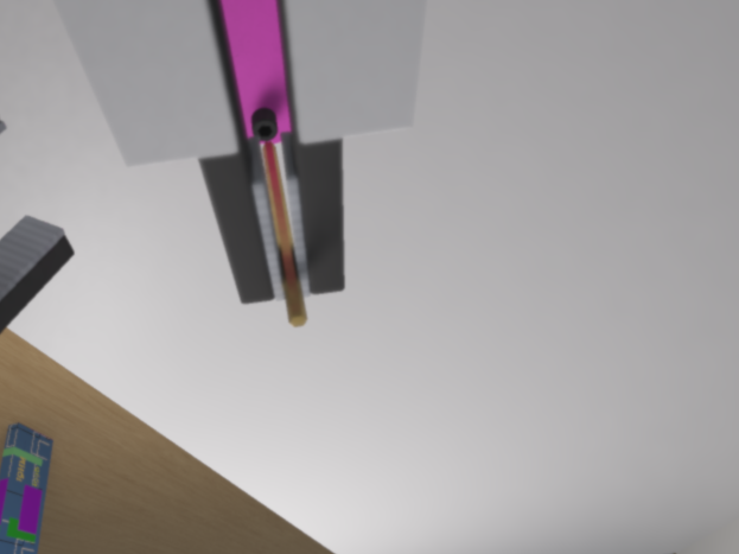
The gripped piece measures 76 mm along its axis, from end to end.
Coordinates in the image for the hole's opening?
[265, 131]
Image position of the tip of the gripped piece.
[268, 146]
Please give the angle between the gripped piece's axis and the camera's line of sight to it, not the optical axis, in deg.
29
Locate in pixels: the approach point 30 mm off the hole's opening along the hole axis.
[272, 197]
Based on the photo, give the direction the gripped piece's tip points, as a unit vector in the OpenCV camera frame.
[-0.12, -0.75, 0.65]
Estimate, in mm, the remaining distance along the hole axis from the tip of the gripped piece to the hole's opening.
7.6 mm
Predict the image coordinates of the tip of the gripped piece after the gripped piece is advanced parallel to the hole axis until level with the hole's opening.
[267, 131]
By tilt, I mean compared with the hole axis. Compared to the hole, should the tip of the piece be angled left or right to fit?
Right.
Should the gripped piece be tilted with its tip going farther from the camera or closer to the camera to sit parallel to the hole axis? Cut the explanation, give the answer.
closer
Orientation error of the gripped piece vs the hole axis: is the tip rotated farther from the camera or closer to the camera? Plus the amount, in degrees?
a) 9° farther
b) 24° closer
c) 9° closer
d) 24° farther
a
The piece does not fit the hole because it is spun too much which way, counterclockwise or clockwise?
counterclockwise
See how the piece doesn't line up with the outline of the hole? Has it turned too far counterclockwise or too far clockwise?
counterclockwise
